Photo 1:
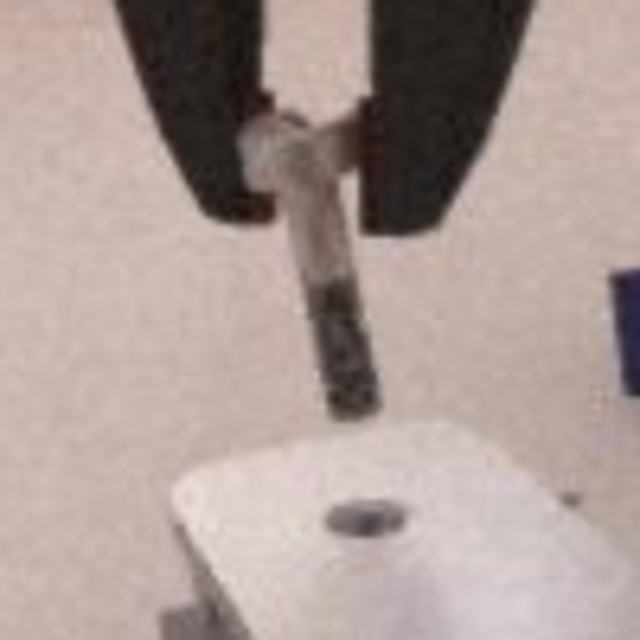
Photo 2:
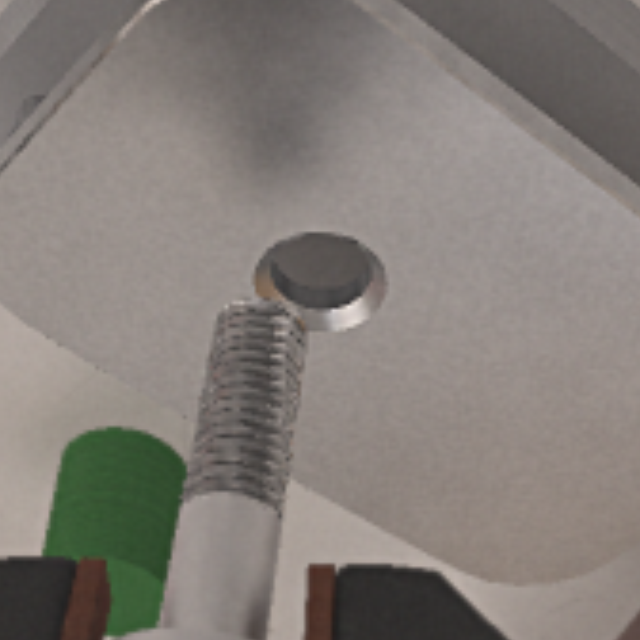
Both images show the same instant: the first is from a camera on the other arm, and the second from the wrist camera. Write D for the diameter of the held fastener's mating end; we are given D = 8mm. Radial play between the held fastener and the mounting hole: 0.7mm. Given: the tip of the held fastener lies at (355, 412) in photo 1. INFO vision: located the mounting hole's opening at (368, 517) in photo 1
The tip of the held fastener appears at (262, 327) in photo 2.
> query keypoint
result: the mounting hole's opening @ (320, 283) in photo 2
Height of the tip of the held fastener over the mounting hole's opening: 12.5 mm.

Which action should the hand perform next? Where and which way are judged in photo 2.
Swing the held fastener's tail end 3° right and 5° to the near side, pivoting on its tip. Move the held fastener 4.9 mm right and 5.7 mm to the far side. Then push it straight in.
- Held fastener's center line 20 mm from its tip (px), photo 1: (327, 273)
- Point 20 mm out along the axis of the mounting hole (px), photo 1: (356, 379)
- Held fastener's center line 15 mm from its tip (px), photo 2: (238, 470)
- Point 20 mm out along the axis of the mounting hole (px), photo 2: (313, 443)
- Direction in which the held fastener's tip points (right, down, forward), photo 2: [0.07, -0.63, 0.78]
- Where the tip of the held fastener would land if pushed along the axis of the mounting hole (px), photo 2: (270, 232)
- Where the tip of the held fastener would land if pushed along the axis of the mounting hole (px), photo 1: (363, 495)
